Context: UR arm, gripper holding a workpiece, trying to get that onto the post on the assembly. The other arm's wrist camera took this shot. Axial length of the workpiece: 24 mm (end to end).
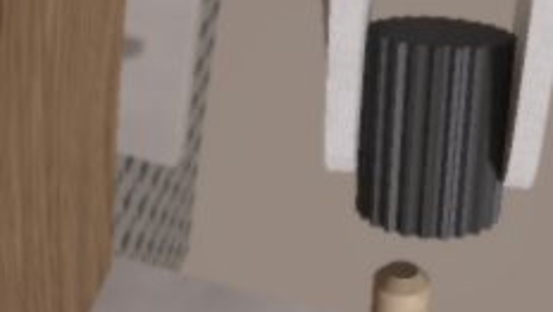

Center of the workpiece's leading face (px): (427, 210)
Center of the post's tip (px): (402, 269)
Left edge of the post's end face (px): (386, 268)
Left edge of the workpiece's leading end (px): (361, 205)
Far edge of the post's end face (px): (403, 260)
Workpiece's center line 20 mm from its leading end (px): (438, 61)
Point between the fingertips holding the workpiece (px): (428, 167)
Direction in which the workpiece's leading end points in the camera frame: [-0.07, 0.92, 0.38]
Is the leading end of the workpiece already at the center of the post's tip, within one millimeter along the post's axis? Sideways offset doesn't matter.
No
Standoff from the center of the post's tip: 9.7 mm
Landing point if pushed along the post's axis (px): (421, 271)
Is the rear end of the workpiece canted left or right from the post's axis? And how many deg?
Left, 1 deg
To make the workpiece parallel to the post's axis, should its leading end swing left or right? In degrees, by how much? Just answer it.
Left, 1 deg
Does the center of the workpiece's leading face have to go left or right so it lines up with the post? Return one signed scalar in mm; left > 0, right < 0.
2.6
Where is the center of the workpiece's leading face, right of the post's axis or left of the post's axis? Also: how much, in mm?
Right, 2.6 mm
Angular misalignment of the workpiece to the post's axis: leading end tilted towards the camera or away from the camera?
Towards
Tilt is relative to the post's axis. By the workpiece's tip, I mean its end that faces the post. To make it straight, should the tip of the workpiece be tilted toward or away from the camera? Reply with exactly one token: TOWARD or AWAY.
AWAY
